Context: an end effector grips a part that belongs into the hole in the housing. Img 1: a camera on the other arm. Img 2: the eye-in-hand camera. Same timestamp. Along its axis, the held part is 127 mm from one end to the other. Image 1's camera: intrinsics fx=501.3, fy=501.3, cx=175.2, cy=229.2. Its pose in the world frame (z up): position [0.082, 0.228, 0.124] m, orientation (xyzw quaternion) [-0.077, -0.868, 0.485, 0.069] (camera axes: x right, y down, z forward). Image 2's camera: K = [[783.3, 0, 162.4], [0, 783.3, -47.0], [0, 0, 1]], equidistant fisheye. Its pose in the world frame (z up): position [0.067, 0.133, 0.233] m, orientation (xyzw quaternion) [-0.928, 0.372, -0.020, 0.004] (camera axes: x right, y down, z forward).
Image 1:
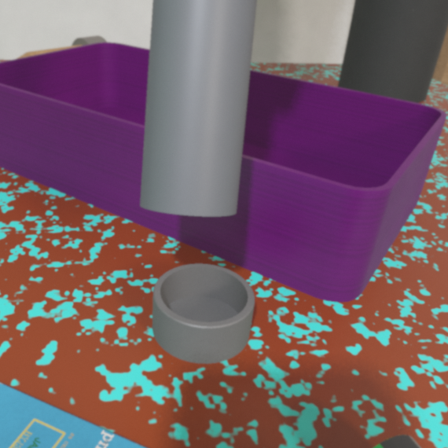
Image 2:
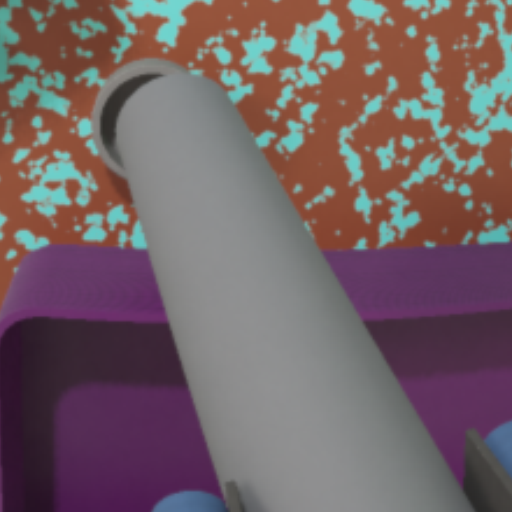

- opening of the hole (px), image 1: (203, 292)
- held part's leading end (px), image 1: (188, 208)
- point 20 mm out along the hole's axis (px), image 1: (208, 243)
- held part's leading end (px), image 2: (176, 128)
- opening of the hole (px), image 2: (153, 126)
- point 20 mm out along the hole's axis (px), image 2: (154, 141)
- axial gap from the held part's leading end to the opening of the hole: 34.3 mm
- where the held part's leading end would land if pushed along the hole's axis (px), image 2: (170, 103)
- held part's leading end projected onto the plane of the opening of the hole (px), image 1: (182, 296)
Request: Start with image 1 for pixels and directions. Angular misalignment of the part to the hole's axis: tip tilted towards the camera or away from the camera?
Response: towards
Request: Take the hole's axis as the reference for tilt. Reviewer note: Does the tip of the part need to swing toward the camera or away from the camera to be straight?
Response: The tip needs to swing 21° away from the camera.
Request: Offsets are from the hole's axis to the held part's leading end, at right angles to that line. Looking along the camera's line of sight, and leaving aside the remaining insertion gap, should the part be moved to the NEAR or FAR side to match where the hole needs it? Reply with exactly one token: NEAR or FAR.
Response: FAR
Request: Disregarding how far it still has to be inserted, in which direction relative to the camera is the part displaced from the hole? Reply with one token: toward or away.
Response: toward
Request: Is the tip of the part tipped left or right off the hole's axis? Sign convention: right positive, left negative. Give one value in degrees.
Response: 0
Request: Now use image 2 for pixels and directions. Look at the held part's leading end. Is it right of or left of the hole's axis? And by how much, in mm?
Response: 4.9 mm right
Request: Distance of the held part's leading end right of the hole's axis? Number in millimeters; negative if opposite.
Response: 4.9
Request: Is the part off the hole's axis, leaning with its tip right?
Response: no
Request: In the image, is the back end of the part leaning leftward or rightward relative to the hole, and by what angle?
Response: Rightward, 9°
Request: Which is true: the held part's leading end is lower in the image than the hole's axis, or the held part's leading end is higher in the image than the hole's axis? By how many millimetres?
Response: 6.4 mm higher
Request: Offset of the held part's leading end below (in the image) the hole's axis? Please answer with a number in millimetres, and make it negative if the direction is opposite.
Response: -6.4
